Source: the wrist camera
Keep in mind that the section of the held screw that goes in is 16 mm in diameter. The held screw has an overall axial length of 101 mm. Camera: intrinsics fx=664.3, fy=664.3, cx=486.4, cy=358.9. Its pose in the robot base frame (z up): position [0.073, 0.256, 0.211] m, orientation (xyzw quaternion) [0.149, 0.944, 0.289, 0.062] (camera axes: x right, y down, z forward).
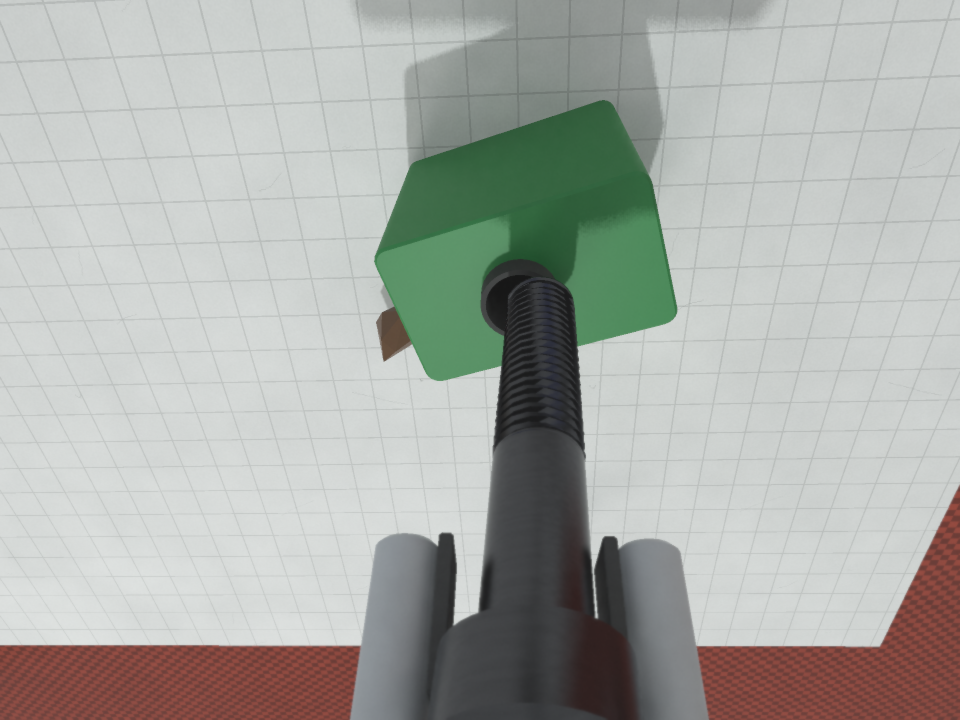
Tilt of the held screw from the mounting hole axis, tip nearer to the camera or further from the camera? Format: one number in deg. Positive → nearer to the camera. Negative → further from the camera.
1
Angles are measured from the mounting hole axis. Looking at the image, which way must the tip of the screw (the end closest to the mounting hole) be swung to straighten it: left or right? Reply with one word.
left
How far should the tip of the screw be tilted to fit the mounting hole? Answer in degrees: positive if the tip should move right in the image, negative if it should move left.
-2°
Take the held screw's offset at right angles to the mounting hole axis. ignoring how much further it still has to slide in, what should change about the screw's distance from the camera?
make it farther
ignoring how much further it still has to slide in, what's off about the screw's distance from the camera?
it's too close
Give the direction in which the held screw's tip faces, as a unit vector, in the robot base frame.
[-0.05, 0.00, -1.00]
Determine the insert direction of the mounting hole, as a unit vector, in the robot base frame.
[0.00, 0.00, -1.00]
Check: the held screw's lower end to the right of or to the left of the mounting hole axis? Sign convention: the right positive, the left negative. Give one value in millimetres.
4.9
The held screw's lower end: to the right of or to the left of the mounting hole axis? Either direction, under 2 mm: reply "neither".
right
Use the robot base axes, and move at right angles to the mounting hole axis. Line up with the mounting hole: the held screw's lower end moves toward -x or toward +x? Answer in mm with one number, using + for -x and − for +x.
-5.4
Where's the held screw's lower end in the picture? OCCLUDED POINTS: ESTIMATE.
(540, 305)
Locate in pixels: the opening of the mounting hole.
(519, 305)
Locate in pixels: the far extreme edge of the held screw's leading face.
(541, 331)
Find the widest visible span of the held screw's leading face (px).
63
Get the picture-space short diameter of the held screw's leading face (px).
54
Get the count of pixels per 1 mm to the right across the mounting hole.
4.2
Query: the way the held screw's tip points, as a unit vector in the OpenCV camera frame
[0.07, -0.58, 0.81]
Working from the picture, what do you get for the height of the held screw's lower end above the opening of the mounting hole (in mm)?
5.0
